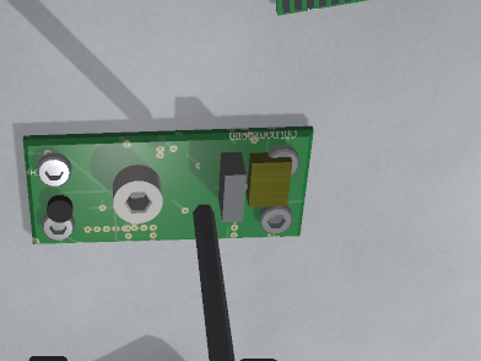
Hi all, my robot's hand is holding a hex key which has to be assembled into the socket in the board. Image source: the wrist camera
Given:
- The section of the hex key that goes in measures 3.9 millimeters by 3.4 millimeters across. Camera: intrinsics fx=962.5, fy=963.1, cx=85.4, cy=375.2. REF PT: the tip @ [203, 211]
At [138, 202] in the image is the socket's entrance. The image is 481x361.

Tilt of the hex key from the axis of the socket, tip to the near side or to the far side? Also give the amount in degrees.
0 degrees
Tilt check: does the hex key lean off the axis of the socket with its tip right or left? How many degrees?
right, 1 degree
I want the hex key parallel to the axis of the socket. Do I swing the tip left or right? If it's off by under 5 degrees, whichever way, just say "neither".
neither
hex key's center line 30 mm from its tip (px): [216, 317]
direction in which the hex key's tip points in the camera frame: [0.02, -0.68, 0.73]
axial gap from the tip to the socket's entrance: 5 mm
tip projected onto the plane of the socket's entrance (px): [201, 197]
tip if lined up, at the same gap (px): [138, 217]
